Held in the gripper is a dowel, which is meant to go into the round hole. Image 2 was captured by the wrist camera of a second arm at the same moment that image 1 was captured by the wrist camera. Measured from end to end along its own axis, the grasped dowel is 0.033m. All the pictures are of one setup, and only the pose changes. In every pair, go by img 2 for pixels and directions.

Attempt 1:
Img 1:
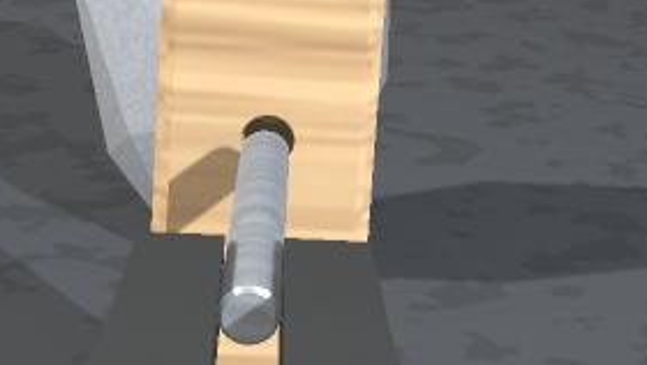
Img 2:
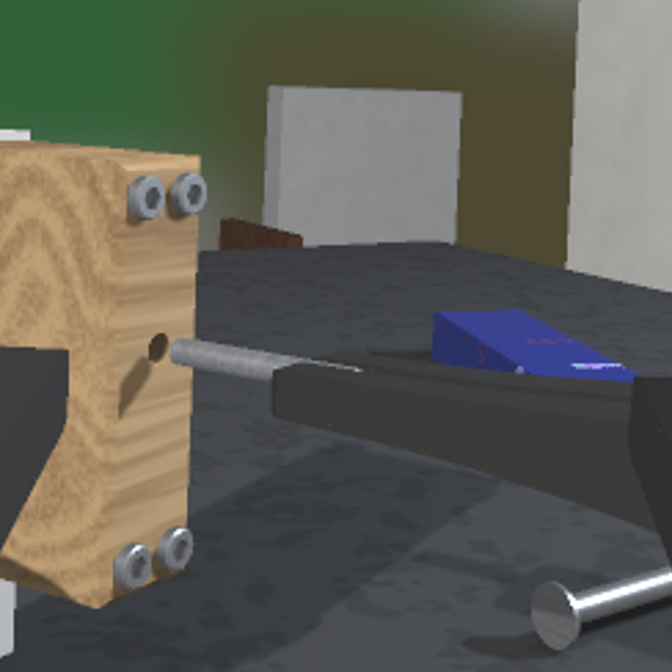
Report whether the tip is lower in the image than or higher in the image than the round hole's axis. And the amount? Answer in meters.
0.0002 m higher

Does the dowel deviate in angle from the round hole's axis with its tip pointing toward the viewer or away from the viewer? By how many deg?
0°

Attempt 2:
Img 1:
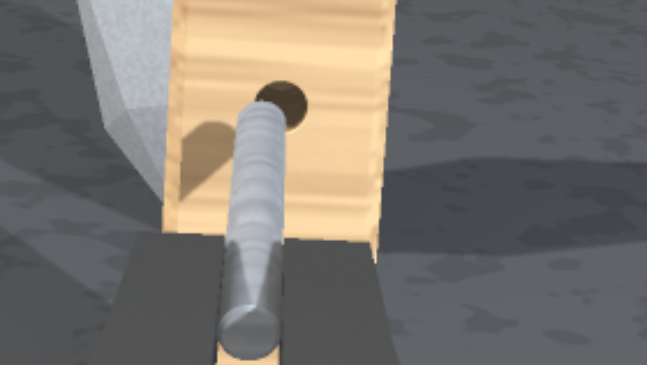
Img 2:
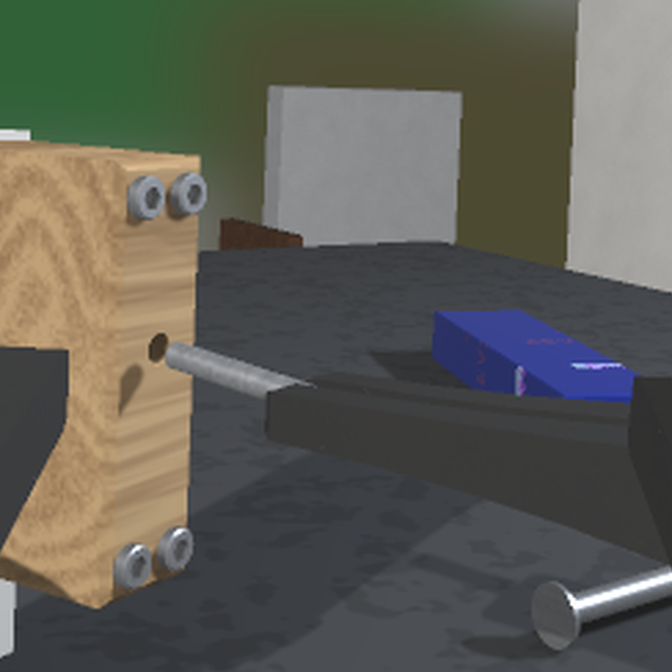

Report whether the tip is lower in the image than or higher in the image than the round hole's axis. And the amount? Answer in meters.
0.0004 m lower

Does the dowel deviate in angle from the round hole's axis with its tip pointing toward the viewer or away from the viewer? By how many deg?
2° toward

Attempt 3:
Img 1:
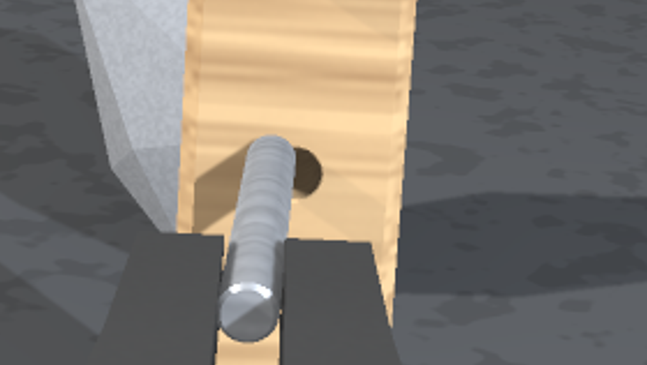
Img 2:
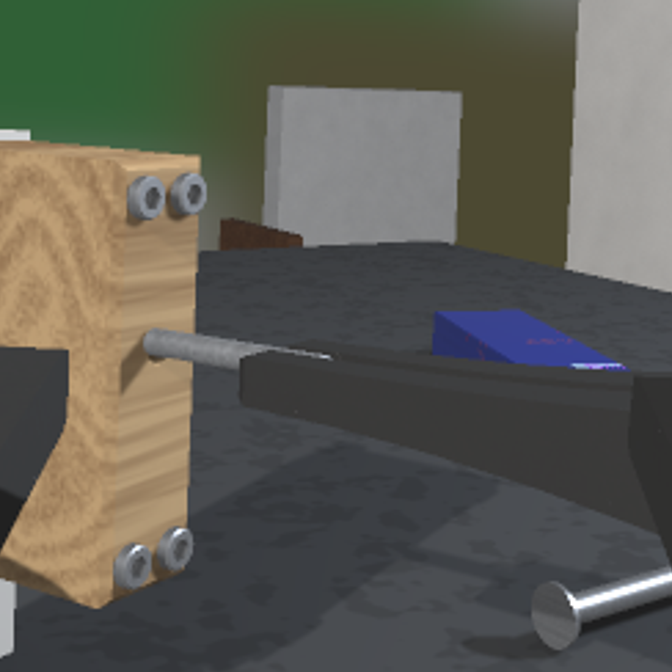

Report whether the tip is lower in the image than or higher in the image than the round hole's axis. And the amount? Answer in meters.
0.0009 m higher

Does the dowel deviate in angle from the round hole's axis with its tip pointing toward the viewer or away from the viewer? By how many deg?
2° away

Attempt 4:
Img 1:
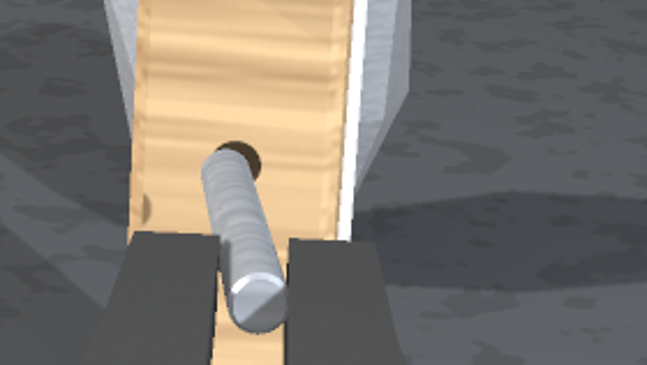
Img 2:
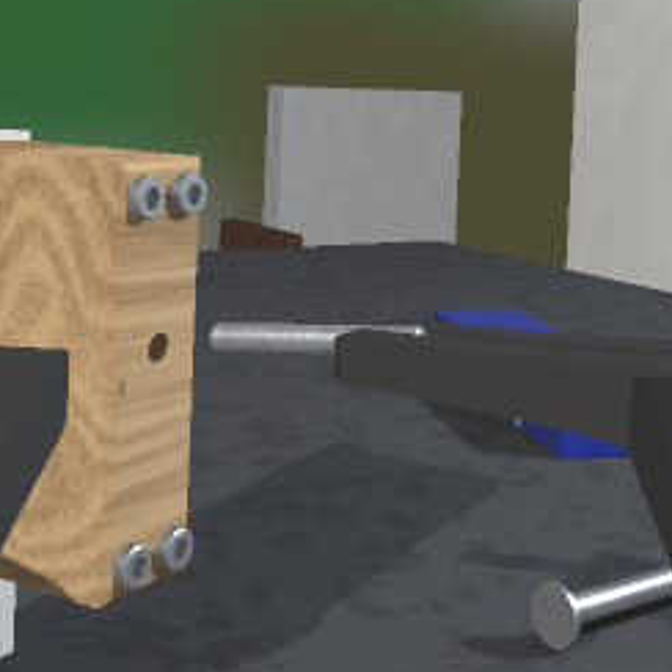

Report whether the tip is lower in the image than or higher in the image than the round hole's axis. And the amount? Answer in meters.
0.0032 m higher

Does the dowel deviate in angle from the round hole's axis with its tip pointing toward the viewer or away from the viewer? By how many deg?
8° toward
